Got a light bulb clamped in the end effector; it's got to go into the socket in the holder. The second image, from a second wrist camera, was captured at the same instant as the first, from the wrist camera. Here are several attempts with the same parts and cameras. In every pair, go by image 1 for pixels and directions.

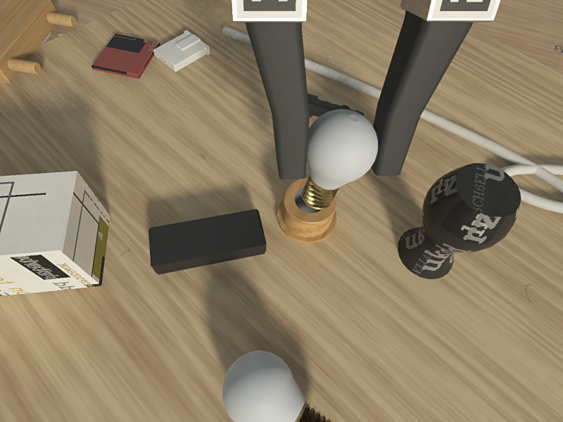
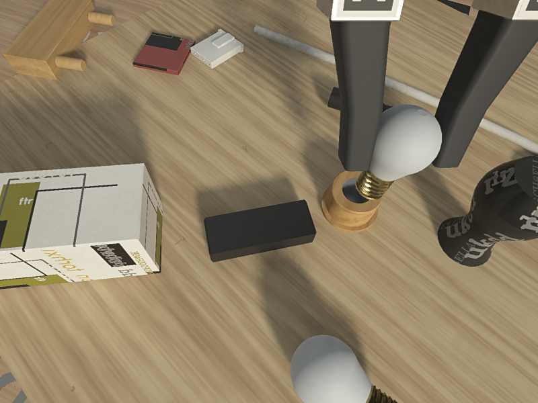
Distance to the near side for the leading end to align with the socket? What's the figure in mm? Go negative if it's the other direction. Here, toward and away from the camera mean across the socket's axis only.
-7

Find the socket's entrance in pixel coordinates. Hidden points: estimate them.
[310, 199]

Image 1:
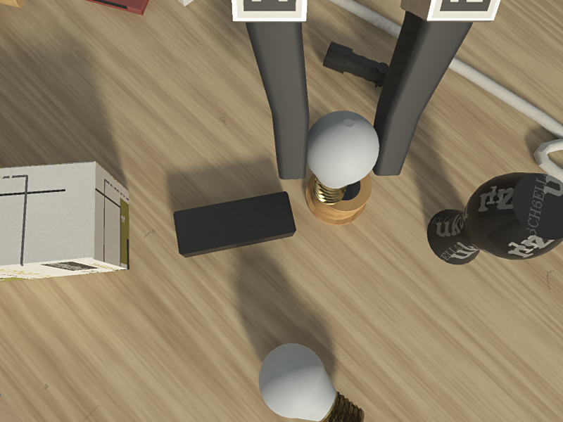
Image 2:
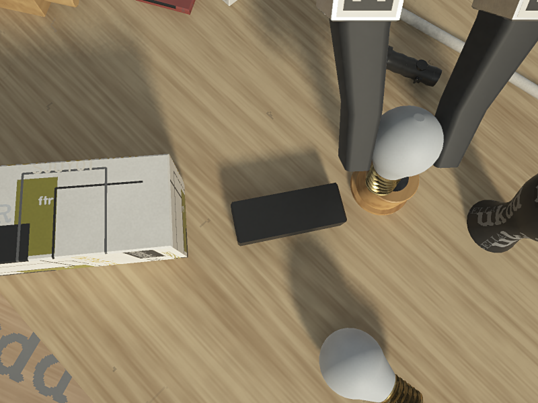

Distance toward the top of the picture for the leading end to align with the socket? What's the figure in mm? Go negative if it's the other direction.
4

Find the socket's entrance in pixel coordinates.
[344, 184]

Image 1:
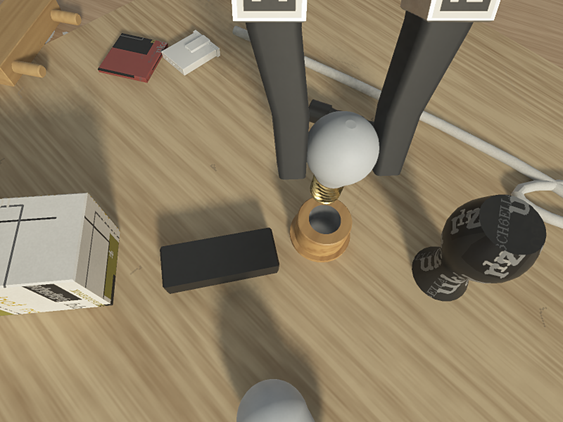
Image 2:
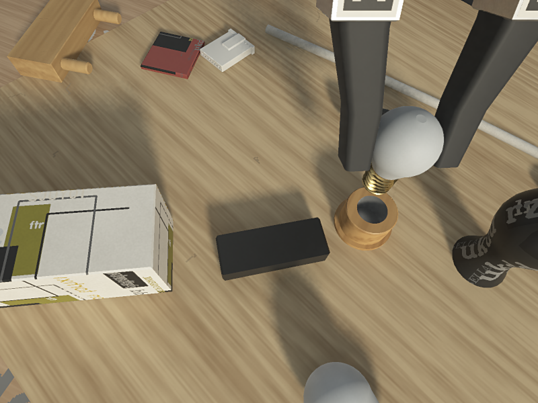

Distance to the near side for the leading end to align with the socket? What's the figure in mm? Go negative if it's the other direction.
5

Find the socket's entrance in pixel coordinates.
[324, 219]
